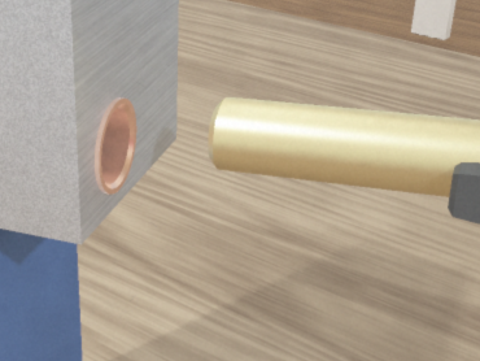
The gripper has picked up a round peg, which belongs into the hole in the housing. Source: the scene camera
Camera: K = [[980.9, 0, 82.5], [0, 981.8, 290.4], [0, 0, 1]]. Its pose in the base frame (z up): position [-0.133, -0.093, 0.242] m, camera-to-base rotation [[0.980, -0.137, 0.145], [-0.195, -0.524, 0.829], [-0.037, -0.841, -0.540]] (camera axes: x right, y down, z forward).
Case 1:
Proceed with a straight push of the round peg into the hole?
No. Swing the round peg's tail end 2° toward the bottom of the picture, pivoting on its tip. Move the round peg 7.6 mm toward the bottom of the picture and 10.7 mm toward the viewer. Then slide it straight in.
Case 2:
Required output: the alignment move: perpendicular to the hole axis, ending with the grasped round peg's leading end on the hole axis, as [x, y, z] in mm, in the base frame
[-7.6, -10.5, -2.2]
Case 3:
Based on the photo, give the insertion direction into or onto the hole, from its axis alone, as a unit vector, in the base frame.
[-0.81, 0.59, 0.00]
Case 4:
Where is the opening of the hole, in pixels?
(118, 146)
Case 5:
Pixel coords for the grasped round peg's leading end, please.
(216, 132)
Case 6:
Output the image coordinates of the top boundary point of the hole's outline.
(124, 108)
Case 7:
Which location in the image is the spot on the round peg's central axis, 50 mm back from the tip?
(406, 153)
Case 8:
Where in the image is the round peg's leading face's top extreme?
(220, 104)
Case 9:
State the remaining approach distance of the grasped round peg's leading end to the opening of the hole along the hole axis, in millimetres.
23.5 mm
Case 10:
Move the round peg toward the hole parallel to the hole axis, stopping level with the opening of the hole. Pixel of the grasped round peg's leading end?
(136, 121)
